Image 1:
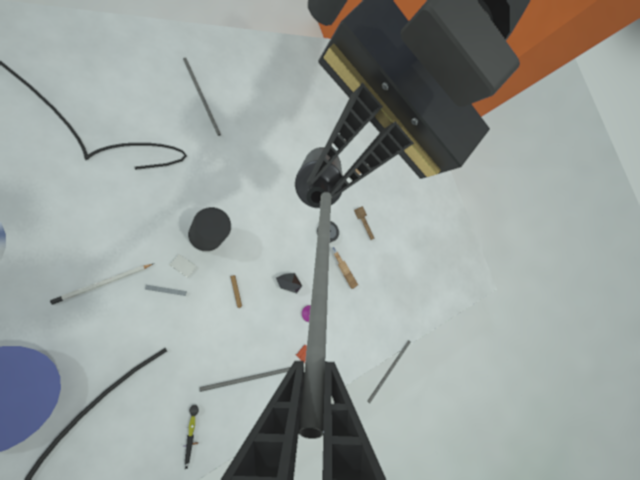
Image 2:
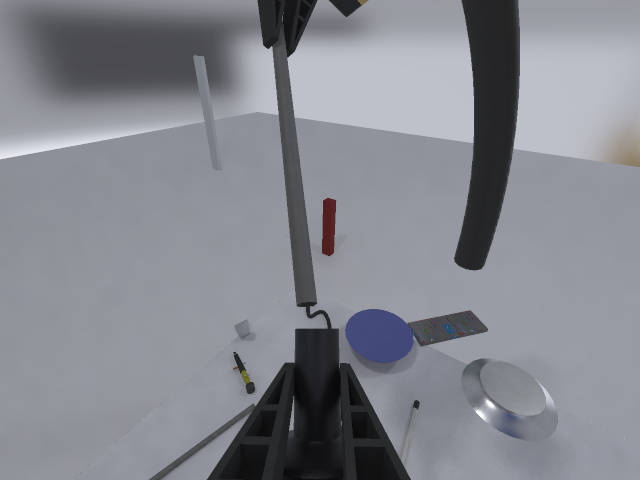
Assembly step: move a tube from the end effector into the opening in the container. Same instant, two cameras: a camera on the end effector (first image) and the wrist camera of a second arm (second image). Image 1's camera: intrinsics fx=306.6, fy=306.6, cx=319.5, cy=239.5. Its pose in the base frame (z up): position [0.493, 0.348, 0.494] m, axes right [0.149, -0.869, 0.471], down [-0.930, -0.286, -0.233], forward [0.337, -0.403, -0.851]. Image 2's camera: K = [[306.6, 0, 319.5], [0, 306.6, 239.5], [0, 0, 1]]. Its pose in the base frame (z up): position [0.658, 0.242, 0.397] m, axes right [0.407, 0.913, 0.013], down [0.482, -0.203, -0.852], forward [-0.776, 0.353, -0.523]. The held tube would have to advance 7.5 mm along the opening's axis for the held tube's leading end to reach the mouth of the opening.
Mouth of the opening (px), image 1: (317, 197)
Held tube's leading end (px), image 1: (326, 196)
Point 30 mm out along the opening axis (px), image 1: (314, 210)
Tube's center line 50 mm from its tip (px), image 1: (323, 238)
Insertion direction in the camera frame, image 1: [0.04, -0.40, 0.91]
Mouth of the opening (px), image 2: (316, 328)
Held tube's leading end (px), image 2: (306, 304)
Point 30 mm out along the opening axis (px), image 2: (316, 243)
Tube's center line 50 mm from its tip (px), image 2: (293, 178)
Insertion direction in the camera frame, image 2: [0.01, 0.96, -0.29]
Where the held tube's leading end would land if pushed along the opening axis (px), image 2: (306, 328)
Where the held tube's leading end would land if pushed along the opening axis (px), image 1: (326, 193)

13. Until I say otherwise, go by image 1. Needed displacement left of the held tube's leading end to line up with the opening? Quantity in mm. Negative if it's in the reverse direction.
6.2

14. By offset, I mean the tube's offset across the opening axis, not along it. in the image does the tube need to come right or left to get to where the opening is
left

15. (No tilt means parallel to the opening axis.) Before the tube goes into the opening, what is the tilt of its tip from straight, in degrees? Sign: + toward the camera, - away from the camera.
+10°

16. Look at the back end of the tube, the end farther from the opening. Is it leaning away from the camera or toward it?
Away

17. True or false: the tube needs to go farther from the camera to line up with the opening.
True

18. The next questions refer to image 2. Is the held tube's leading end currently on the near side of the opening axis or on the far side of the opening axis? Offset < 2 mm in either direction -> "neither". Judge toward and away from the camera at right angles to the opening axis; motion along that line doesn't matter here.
Near side

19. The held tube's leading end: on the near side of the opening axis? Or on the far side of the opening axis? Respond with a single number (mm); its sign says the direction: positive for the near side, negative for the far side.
6.1

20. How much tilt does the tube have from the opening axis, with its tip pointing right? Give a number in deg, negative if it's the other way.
6

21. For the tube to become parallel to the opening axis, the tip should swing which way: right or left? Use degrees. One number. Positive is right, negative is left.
-6
